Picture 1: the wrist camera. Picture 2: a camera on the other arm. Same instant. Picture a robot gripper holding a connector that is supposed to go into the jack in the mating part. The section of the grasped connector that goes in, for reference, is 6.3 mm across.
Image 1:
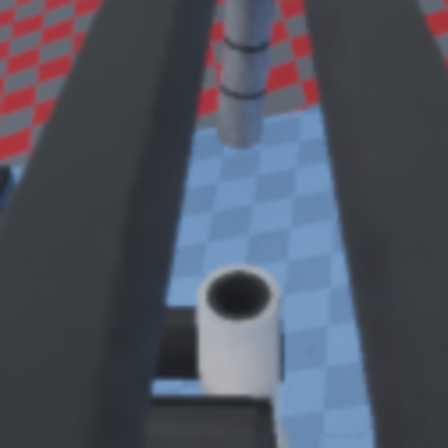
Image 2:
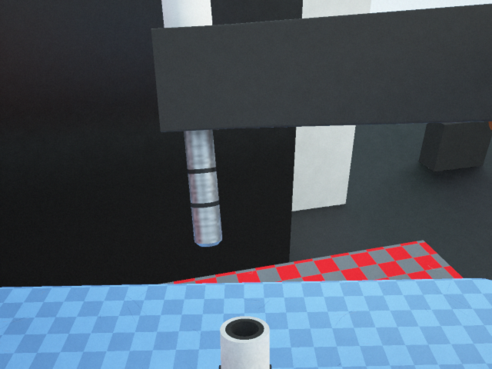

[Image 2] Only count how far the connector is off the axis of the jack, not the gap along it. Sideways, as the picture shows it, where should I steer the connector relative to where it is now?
Further right
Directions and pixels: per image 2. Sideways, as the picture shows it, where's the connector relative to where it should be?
Too far left
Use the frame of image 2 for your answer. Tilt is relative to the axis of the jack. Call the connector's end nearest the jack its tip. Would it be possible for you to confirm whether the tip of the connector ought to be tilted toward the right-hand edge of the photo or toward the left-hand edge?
It ought to be tilted toward the left-hand edge.
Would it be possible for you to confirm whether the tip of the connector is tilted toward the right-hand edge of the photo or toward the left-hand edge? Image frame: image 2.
It is tilted toward the right-hand edge.
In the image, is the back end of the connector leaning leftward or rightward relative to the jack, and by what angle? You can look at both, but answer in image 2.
Leftward, 3.7°
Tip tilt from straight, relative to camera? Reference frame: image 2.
4.3° toward the camera.
